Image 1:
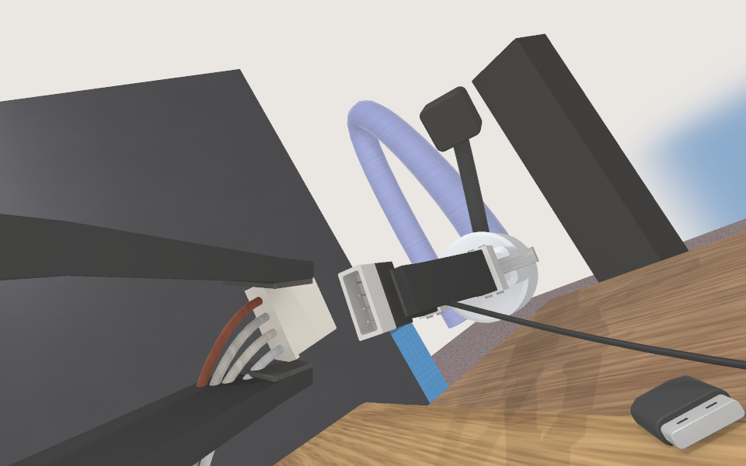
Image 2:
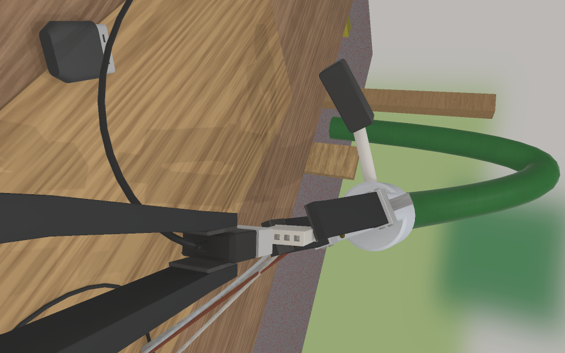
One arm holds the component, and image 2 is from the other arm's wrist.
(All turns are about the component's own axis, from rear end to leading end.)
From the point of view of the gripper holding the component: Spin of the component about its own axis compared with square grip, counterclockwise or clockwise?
Counterclockwise

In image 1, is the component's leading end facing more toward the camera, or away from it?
Away

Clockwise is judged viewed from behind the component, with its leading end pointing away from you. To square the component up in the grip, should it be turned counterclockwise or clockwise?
Clockwise

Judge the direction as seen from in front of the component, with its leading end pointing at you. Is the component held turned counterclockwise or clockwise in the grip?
Clockwise

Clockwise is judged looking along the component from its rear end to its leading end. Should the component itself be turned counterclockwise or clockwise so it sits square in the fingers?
Clockwise
